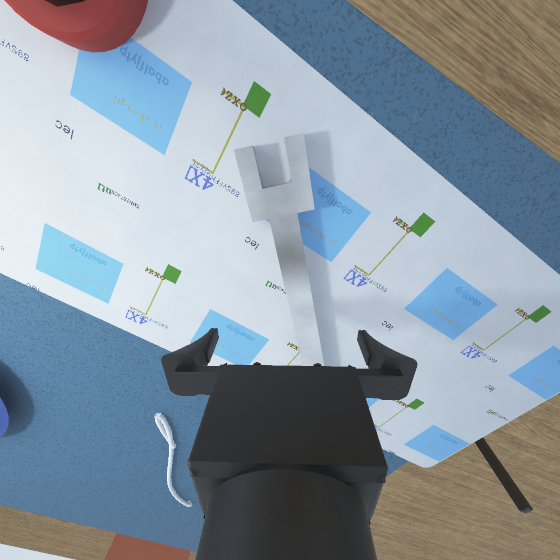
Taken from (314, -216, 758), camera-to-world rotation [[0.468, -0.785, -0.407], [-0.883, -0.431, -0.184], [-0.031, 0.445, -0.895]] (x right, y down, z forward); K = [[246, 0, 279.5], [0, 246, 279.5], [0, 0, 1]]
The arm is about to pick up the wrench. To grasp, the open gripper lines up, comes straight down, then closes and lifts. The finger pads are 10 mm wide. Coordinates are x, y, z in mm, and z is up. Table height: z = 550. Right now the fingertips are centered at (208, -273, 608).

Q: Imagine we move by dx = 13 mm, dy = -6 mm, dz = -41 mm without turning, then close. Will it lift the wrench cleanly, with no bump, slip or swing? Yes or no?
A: No

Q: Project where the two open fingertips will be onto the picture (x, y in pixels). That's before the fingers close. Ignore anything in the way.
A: (241, 295) and (360, 296)

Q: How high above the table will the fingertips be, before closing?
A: 17 mm

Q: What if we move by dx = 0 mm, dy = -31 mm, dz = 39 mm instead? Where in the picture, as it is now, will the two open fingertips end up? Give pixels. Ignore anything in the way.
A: (248, 390) and (413, 393)

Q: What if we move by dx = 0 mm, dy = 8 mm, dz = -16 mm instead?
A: (214, 316) and (343, 317)

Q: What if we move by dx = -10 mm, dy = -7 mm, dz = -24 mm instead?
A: (229, 326) and (350, 327)

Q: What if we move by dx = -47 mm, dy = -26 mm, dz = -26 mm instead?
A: (232, 360) and (343, 362)

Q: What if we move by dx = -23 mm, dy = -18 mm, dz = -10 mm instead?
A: (231, 352) and (356, 354)

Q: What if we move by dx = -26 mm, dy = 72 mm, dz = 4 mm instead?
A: (114, 323) and (256, 324)

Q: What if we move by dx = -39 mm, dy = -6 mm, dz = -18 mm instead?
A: (214, 352) and (332, 354)
